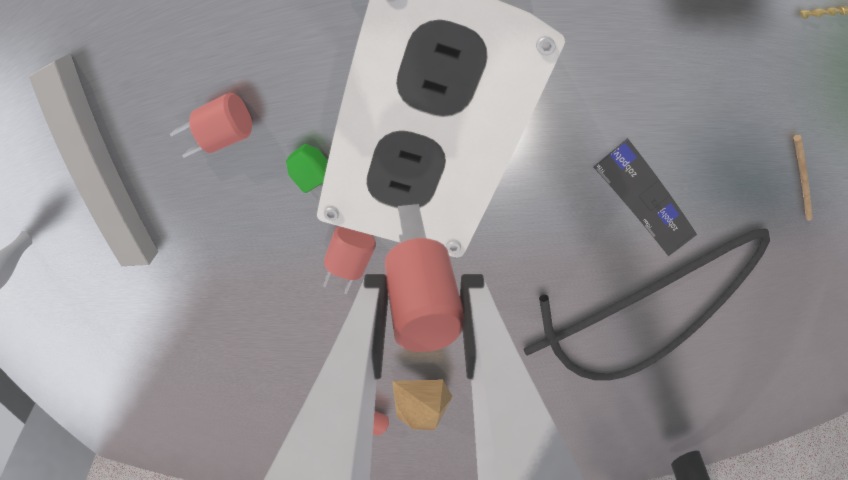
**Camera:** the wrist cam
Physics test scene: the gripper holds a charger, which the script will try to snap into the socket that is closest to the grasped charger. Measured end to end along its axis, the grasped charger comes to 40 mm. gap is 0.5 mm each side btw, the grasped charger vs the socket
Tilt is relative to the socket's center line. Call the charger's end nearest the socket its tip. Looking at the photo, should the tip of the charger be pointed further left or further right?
It should be pointed further right.

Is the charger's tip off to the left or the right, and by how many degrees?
The left, 12°

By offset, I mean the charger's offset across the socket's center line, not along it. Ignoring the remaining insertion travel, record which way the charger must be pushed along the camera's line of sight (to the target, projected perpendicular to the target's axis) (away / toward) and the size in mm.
Toward, 3 mm

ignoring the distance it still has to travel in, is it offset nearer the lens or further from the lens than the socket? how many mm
further from the lens, 3 mm

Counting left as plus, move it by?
3 mm

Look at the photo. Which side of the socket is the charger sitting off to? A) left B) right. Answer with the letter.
B

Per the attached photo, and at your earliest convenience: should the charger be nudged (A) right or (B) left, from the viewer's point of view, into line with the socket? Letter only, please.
B

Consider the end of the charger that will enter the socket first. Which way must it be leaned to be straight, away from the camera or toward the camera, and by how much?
Away from the camera, 9°

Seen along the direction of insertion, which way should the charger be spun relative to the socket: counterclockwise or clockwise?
It should be spun clockwise.
